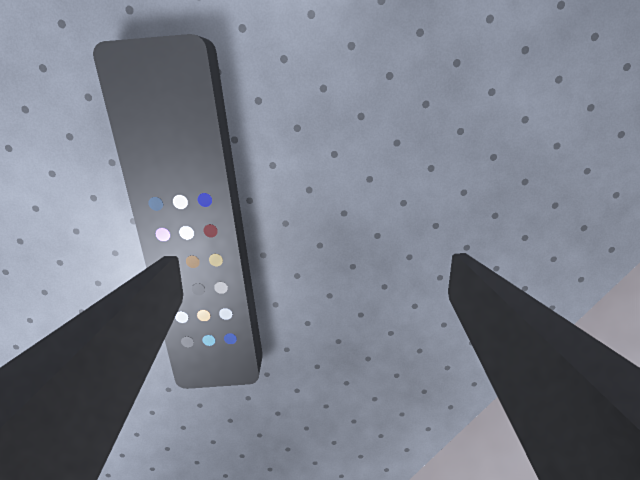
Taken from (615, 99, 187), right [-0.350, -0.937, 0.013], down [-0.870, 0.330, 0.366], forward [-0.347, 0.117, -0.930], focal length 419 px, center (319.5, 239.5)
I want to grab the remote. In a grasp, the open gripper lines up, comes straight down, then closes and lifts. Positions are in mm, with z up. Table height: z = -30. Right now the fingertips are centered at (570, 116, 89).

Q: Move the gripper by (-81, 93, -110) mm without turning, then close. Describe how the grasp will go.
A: It's held firmly, and lifts cleanly.

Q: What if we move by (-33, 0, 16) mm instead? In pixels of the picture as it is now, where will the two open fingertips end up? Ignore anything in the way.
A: (222, 414) and (500, 410)

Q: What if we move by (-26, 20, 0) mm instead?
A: (158, 374) and (402, 371)
